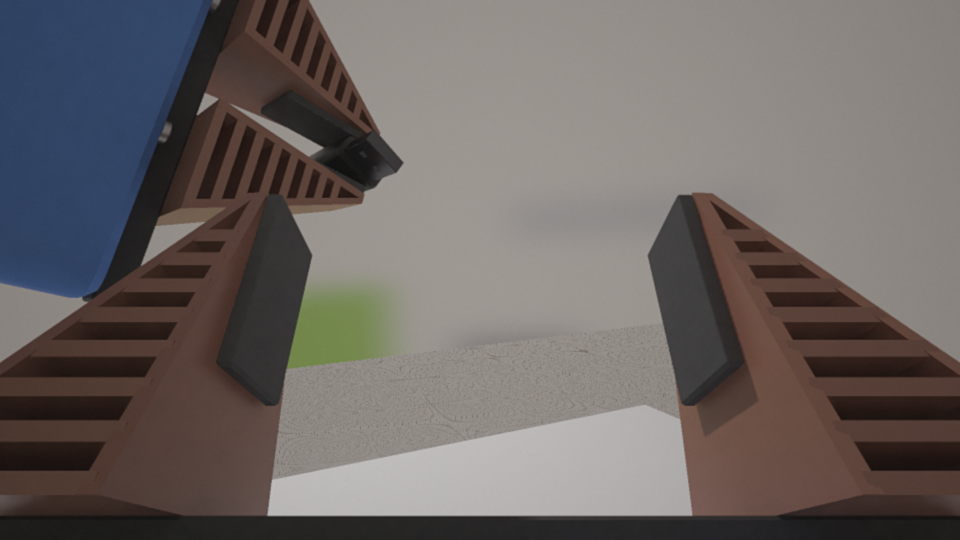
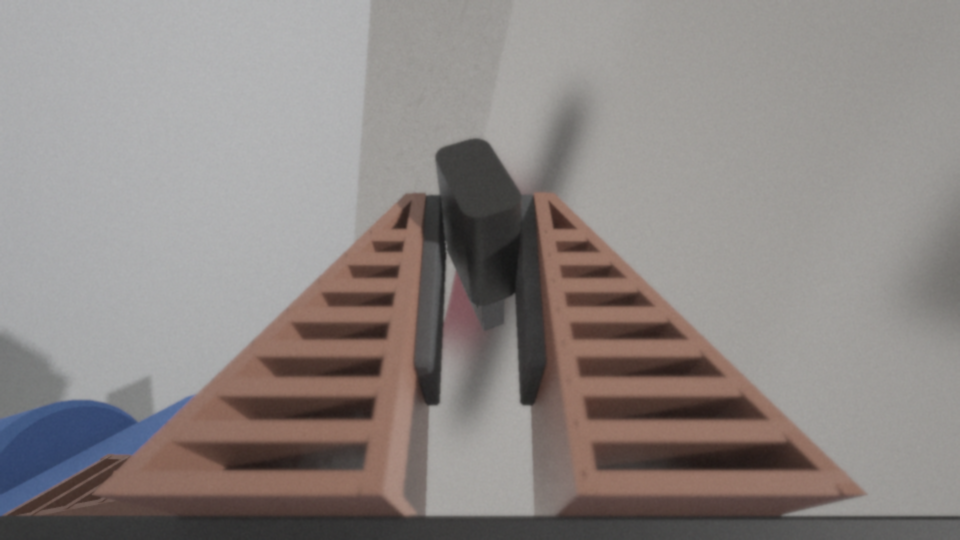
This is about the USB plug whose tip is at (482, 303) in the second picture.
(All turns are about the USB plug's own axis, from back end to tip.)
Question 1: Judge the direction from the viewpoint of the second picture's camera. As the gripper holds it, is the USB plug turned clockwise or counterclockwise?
counterclockwise
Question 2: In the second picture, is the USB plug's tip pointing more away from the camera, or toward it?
away
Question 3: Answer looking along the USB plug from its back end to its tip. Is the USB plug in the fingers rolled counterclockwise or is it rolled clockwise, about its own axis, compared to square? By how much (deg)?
counterclockwise, 22°
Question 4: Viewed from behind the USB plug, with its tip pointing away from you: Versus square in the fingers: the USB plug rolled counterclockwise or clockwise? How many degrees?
counterclockwise, 22°
